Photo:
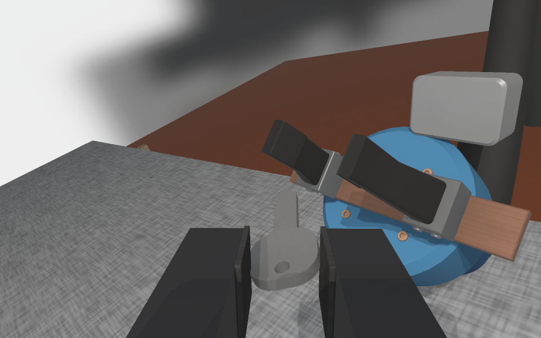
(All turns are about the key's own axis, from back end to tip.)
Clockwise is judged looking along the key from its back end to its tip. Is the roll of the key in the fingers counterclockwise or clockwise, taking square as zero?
Counterclockwise
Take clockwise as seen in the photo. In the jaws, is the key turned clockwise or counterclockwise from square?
Counterclockwise
